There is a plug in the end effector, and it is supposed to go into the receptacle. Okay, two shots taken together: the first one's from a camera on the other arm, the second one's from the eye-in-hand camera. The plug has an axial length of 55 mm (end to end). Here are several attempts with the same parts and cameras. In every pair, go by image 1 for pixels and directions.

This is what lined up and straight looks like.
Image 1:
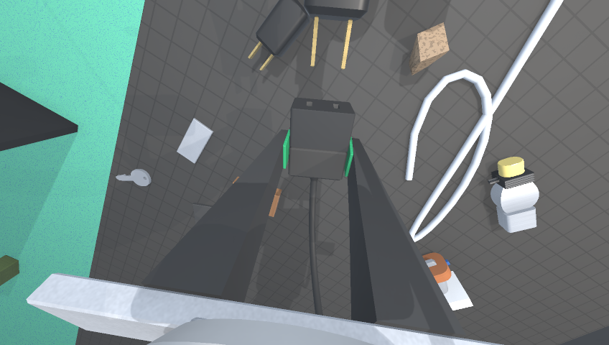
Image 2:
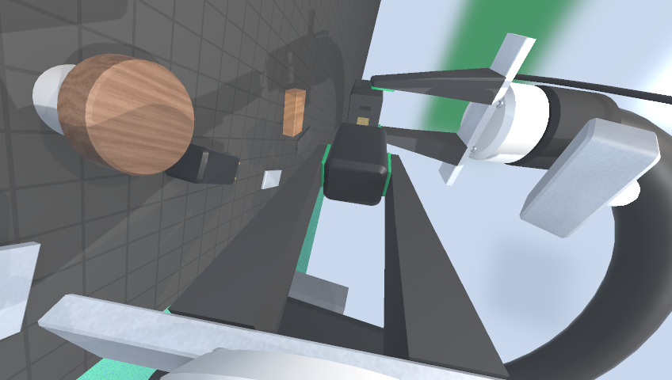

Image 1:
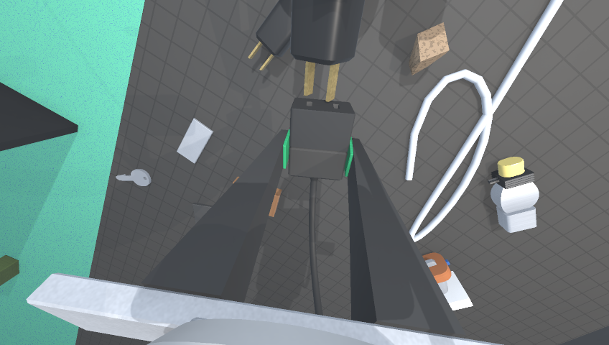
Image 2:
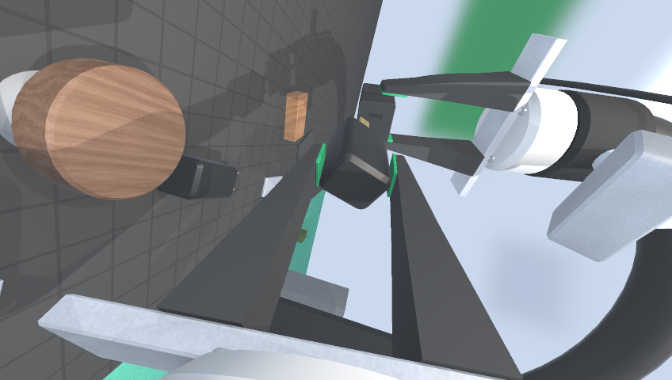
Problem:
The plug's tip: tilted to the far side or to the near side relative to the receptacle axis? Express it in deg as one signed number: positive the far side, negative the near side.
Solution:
3
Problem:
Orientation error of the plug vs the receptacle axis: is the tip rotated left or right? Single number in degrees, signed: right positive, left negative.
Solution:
0
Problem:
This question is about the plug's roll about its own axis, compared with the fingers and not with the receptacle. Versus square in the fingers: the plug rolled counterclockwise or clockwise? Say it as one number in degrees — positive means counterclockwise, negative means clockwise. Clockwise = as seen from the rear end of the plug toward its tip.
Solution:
-30
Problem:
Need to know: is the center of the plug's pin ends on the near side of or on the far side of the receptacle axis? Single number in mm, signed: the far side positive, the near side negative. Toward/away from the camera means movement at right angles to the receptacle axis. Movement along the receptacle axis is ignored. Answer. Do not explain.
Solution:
9
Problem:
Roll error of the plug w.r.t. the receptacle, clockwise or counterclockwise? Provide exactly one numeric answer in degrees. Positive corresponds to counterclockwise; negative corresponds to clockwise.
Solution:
-30

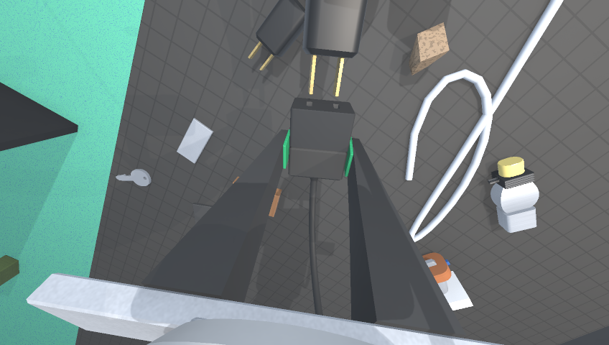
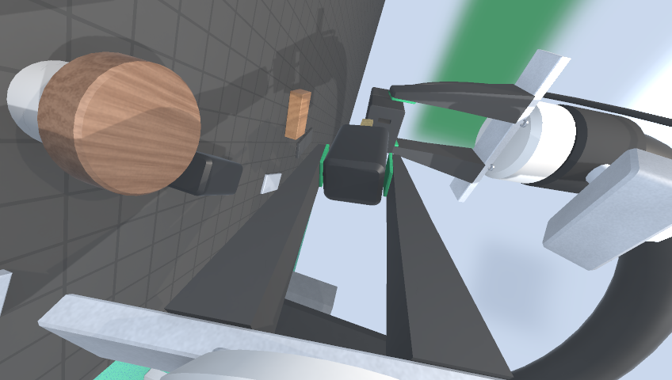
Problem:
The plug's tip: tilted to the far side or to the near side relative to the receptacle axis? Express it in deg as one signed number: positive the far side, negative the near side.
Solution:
-4
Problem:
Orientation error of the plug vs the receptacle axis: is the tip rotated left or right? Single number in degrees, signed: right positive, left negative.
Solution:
0
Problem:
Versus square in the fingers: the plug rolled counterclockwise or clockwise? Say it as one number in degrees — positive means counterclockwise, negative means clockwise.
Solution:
5
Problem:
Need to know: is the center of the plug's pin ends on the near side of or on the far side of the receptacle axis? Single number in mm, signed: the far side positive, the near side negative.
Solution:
9
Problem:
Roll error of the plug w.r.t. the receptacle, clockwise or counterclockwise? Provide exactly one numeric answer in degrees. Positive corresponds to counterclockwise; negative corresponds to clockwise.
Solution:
8

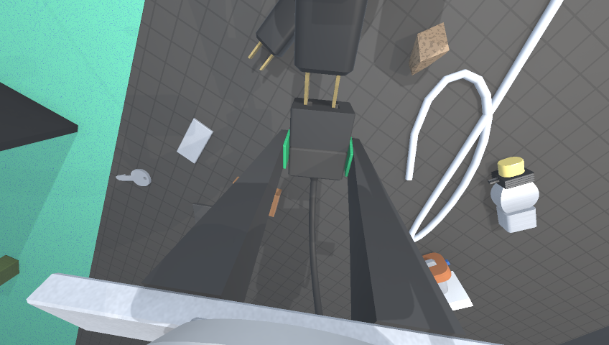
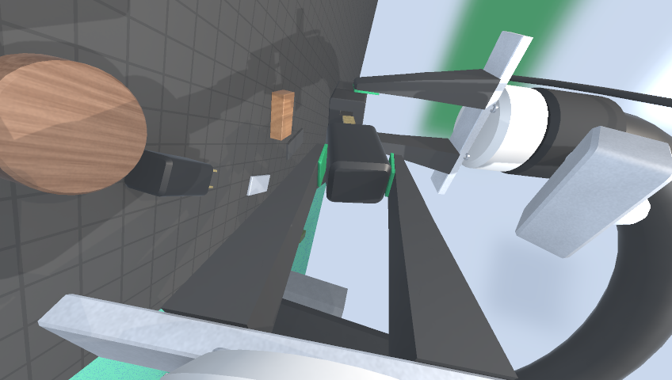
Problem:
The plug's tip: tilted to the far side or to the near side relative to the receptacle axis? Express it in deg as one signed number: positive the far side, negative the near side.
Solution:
12
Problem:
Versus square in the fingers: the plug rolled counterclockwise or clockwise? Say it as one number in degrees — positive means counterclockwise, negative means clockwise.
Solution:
-2
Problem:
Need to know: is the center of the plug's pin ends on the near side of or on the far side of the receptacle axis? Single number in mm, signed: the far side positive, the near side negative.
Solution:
-1
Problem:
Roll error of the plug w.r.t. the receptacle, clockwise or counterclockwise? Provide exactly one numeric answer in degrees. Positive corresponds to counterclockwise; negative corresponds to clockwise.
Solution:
-2

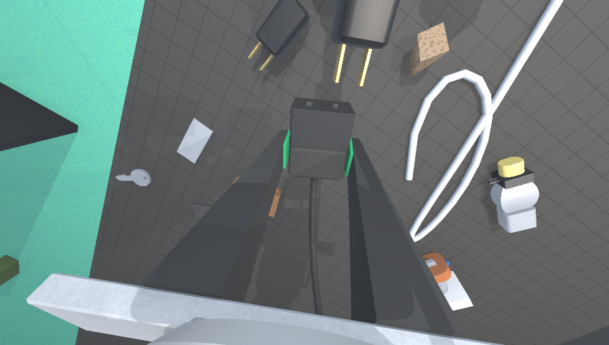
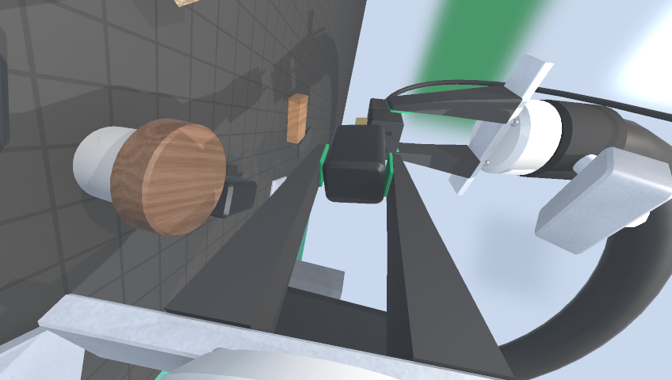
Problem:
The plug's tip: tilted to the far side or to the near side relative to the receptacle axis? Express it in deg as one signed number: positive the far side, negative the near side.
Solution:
-4
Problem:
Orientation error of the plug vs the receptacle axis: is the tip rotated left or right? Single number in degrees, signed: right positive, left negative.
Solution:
-3
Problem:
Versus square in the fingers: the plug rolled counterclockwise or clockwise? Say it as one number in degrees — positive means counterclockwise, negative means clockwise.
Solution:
8
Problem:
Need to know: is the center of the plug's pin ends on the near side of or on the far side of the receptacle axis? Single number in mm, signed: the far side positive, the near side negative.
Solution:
17
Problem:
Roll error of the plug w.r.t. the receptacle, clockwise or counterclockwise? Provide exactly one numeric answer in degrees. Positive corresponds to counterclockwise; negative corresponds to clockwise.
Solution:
8

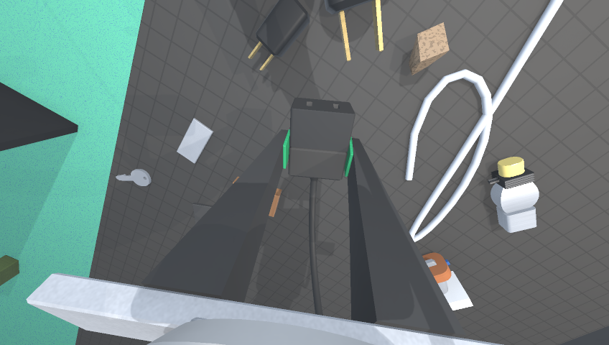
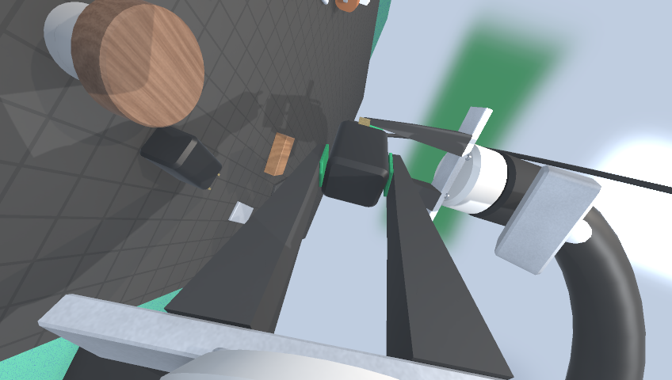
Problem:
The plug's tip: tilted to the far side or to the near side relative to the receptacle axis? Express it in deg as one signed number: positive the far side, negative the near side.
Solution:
4
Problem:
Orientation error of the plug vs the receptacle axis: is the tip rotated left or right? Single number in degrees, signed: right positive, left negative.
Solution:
20
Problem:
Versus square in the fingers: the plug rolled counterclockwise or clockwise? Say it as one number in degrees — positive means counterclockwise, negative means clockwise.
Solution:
-8
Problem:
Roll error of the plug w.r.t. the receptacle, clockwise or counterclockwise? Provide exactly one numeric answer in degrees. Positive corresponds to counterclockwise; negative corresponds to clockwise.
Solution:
1
